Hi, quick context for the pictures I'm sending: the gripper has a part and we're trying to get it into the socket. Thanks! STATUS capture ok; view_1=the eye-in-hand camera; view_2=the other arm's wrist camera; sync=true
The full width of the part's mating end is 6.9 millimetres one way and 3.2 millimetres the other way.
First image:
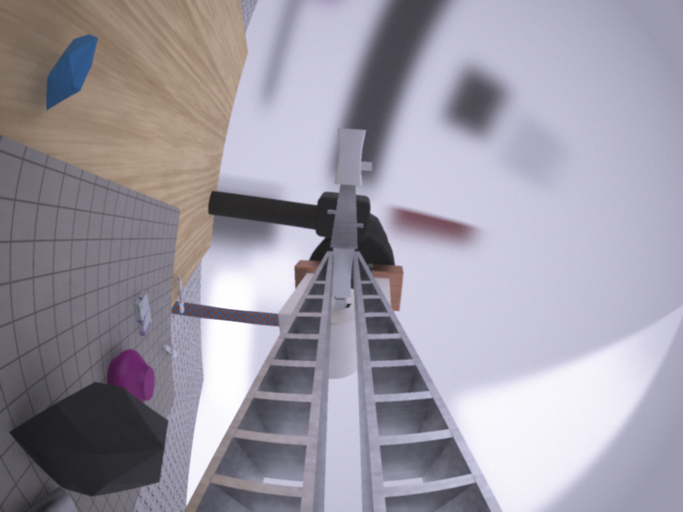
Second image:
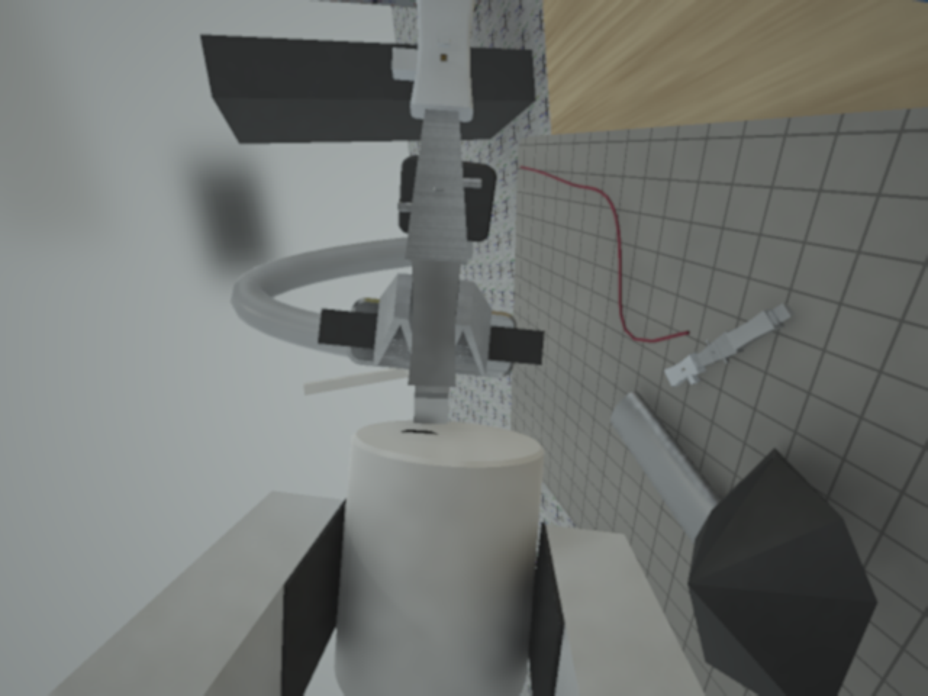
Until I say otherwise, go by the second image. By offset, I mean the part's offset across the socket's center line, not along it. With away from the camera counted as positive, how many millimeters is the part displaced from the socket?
3.5 mm

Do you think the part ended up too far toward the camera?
No

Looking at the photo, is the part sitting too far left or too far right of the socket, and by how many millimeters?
Too far right, 2.1 mm

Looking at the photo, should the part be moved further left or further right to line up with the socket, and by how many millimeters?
Further left, 2.1 mm

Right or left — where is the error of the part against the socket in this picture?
Right

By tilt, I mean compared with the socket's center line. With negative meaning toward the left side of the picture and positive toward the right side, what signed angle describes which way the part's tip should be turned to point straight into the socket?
-2°

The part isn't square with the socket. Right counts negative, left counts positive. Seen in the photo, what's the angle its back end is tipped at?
2°

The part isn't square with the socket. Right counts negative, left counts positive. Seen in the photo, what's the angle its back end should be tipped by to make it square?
-2°

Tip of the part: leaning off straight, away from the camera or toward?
Away

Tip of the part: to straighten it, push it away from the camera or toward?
Toward

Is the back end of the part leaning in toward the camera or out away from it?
toward
